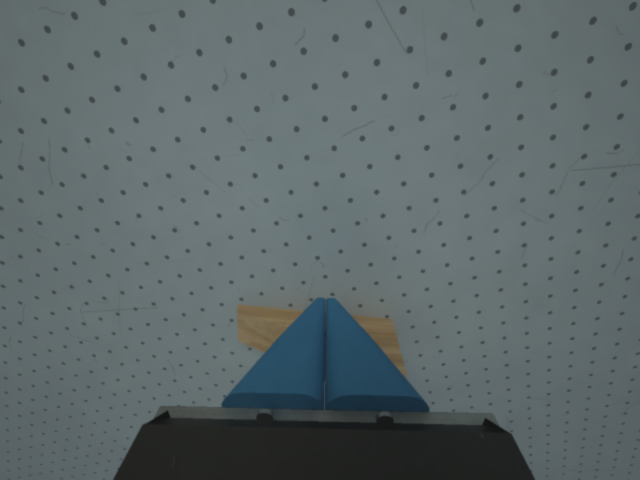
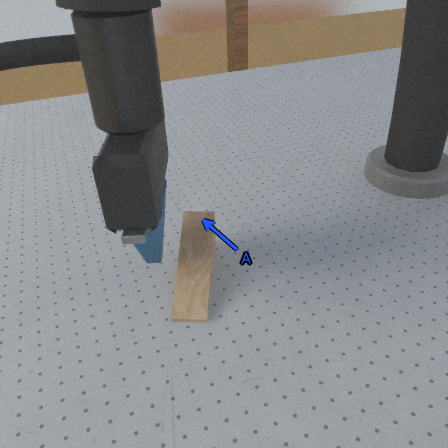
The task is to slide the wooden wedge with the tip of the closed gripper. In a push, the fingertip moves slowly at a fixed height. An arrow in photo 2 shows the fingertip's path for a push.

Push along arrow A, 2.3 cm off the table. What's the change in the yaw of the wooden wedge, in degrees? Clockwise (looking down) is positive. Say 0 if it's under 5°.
-20
